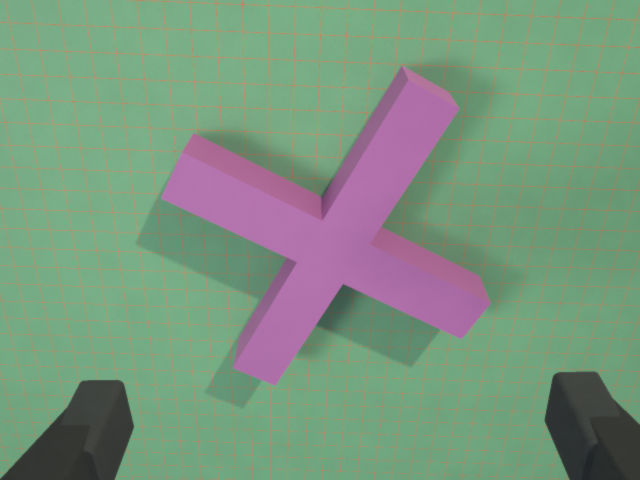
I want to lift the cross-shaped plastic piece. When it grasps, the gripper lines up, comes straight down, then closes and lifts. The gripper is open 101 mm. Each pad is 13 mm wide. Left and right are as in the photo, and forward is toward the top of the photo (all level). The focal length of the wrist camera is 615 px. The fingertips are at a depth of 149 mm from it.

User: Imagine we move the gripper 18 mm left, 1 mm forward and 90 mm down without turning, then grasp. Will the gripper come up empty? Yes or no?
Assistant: No

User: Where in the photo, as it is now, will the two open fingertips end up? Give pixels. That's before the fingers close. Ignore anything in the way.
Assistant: (150, 229) and (423, 223)

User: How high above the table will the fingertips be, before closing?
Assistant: 11 mm
